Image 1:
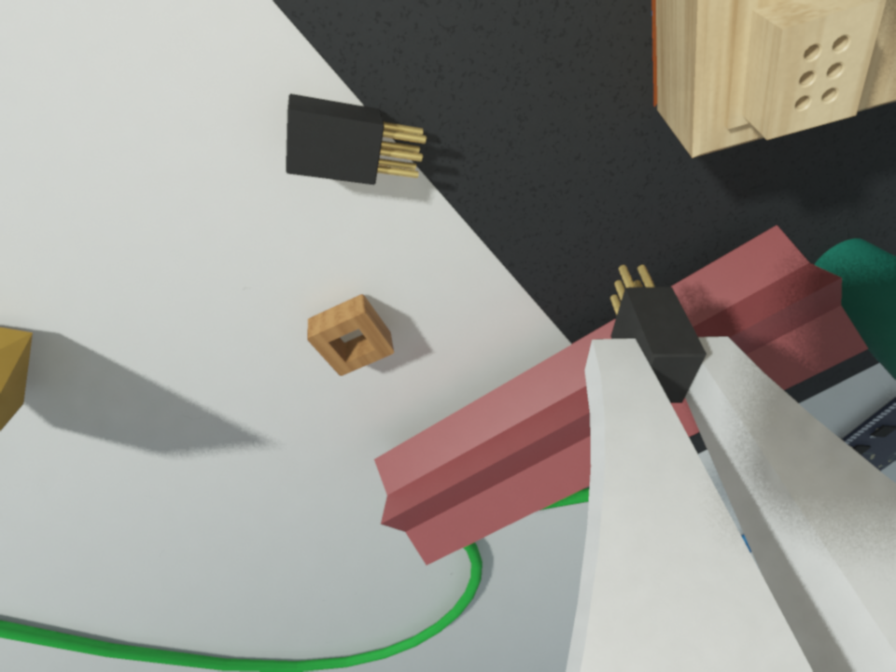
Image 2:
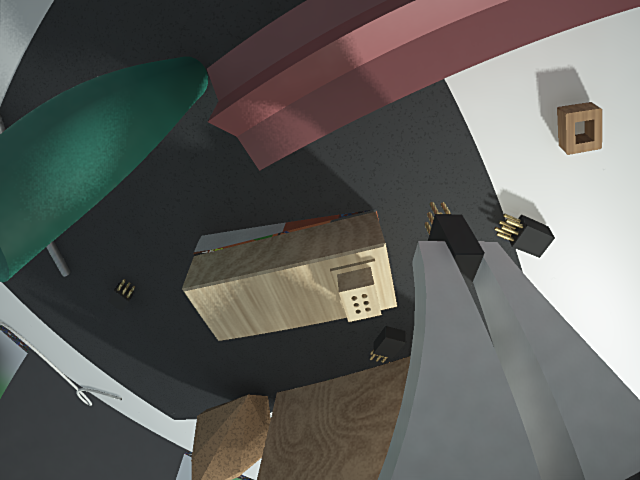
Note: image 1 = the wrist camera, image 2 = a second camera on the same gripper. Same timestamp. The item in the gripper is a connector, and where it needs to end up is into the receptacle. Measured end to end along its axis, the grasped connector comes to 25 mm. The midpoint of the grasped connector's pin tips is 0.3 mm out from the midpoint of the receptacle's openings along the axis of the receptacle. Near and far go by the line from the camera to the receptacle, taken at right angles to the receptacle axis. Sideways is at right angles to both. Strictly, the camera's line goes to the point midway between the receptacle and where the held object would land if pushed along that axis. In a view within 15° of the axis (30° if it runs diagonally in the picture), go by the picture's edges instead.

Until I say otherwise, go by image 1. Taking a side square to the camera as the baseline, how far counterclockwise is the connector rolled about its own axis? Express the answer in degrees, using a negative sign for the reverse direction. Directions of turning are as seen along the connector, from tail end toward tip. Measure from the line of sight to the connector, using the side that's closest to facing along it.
-30
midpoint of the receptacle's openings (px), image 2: (361, 304)
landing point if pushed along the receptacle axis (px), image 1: (627, 281)
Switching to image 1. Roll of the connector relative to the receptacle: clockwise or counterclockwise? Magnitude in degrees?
clockwise, 17 degrees
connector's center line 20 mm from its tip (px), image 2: (457, 259)
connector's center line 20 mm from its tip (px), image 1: (659, 359)
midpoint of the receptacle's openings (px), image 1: (821, 74)
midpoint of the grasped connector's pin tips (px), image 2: (434, 214)
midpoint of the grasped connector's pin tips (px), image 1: (627, 283)
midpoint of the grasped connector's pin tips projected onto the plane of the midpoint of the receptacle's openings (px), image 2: (434, 213)
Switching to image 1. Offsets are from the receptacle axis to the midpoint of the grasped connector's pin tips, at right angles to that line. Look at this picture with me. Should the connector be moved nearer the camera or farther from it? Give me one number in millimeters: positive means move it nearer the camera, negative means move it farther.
+13.8 mm
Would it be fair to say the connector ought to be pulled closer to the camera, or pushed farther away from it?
pulled
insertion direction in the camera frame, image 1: [-0.03, -0.72, 0.69]
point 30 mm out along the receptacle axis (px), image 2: (372, 378)
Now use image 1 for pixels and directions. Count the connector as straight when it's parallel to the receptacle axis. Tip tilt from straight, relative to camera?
2° away from the camera.
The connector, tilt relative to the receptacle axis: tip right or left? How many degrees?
left, 1 degree
